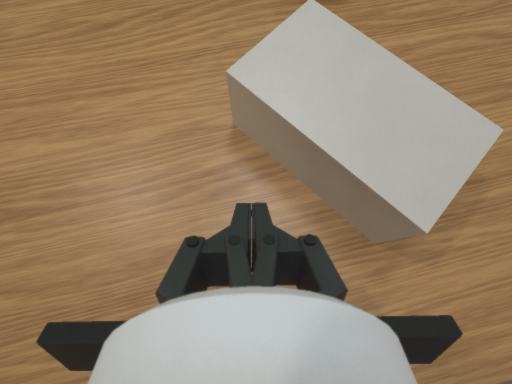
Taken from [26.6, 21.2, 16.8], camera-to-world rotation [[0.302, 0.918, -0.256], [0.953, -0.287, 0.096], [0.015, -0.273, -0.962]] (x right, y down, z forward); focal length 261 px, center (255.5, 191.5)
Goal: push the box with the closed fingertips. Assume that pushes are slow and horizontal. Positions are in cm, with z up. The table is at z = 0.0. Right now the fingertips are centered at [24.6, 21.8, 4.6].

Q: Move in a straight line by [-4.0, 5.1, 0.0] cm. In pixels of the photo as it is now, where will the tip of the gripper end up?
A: [320, 119]

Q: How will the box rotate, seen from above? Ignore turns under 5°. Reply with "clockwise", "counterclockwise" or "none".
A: clockwise
